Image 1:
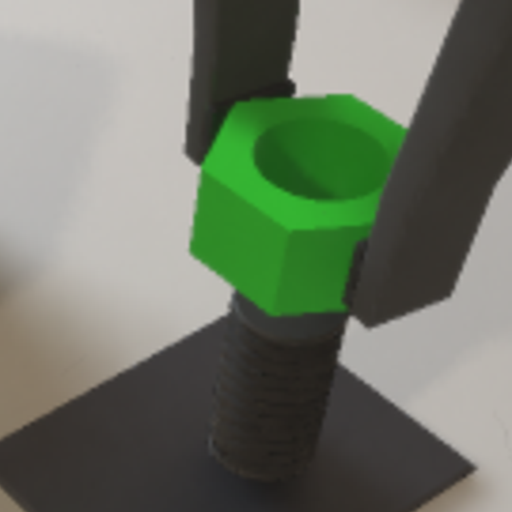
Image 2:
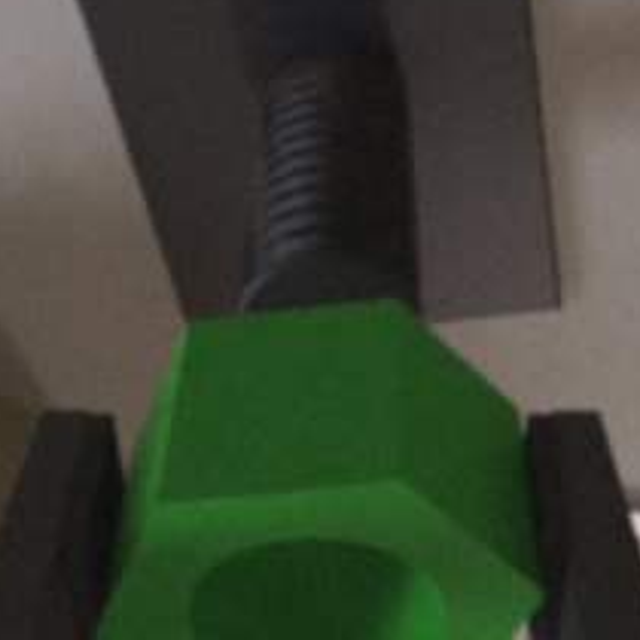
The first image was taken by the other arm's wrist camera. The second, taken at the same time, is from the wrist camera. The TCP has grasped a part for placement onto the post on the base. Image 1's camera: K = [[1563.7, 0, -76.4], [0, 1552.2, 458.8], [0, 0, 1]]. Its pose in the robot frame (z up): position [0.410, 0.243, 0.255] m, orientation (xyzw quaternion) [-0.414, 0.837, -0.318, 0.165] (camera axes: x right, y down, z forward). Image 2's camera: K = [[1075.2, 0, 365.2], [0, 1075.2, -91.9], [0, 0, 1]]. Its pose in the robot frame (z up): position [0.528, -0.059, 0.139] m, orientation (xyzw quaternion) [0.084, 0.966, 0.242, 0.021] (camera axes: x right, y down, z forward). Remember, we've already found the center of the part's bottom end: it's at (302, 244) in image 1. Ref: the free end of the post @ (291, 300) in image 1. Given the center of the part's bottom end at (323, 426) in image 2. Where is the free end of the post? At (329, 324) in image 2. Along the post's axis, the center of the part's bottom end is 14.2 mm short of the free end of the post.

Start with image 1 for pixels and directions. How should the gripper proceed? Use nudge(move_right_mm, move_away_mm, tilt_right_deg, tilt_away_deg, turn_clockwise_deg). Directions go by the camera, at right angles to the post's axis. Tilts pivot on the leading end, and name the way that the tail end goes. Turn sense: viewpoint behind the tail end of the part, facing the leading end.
nudge(0.2, -0.2, 0, 0, 0)
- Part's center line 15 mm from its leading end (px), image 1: (316, 182)
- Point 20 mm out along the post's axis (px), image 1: (308, 222)
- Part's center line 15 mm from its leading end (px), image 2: (318, 559)
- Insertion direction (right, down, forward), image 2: [0.00, -0.47, 0.88]
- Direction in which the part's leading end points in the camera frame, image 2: [0.00, -0.47, 0.88]
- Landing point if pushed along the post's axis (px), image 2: (327, 324)
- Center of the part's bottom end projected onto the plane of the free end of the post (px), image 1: (290, 300)
